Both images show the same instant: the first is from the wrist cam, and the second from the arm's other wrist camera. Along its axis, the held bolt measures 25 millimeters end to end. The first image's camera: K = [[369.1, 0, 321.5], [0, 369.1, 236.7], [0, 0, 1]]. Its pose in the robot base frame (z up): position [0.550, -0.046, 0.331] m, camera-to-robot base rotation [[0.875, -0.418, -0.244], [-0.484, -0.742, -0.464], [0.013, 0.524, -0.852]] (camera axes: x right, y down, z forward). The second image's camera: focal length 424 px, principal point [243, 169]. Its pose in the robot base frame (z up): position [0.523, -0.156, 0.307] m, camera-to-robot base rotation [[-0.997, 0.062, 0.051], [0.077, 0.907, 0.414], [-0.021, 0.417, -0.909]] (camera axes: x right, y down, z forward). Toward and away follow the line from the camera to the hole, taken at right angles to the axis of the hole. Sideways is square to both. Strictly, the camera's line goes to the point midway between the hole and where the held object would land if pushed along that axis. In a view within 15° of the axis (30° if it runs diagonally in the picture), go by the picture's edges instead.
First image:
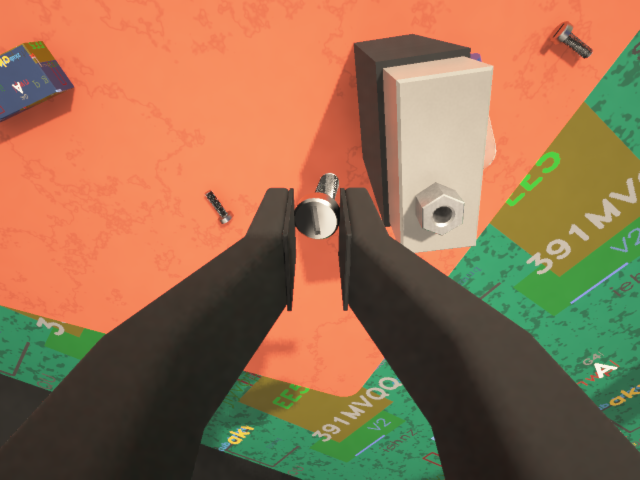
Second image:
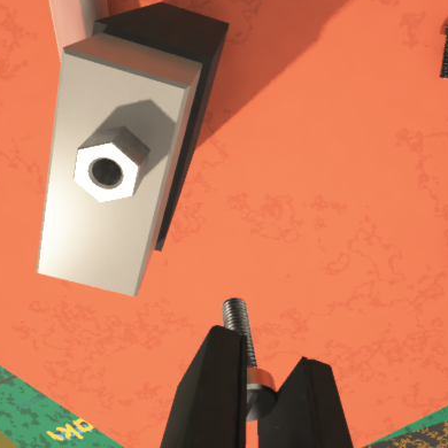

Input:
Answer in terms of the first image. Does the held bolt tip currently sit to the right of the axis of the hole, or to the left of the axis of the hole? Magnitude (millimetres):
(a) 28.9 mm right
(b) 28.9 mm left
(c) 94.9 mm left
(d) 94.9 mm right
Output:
b
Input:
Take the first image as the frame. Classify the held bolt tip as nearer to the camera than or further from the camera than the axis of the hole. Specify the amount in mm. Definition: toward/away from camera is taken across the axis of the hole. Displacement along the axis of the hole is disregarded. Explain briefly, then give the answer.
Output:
The first image: leading end at [329, 181], hole at [443, 216]
The second image: leading end at [233, 305], hole at [105, 173]
Let g be the gap along the axis, d the offset away from the first image's camera, and s the offset to the right in the first image
s ≈ -28.9 mm
In the first image it looks -25.4 mm out along the axis: 0.55 g + 0.82 d + 0.16 s = -25.4
In the second image it looks 8.9 mm out along the axis: 0.52 g - 0.67 d + 0.53 s = 8.9
Solving: g = 7.5 mm, d = -30.3 mm
So: 30.3 mm nearer
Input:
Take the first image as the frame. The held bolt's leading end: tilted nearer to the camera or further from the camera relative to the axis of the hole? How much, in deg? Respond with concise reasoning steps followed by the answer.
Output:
Leading end at [329, 181]
20 mm back along its center line: [318, 212]
If it were straight, that would be at [332, 213]
The difference has a component of 5.6 px nearer to the camera
At about 3.59 px/mm, that's 5.6 / 3.59 = 1.6 mm
Its back end leans asin(1.6 / 20) = 5° that way, so its leading end points further from the camera
So: 5 degrees further
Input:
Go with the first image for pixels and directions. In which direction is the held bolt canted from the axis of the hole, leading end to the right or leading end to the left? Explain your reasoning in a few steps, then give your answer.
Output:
Leading end at [329, 181]
20 mm back along its center line: [318, 212]
If it were straight, that would be at [332, 213]
The difference has a component of 11.7 px to the left
At about 3.92 px/mm, that's 11.7 / 3.92 = 3.0 mm
Its back end leans asin(3.0 / 20) = 9° that way, so its leading end points to the right
So: right
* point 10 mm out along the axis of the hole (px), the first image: [452, 231]
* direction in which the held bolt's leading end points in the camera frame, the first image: [0.16, -0.51, 0.85]
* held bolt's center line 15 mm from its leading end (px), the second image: [241, 361]
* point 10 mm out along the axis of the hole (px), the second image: [90, 194]
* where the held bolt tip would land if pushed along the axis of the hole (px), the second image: [235, 284]
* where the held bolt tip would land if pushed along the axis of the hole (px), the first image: [328, 172]
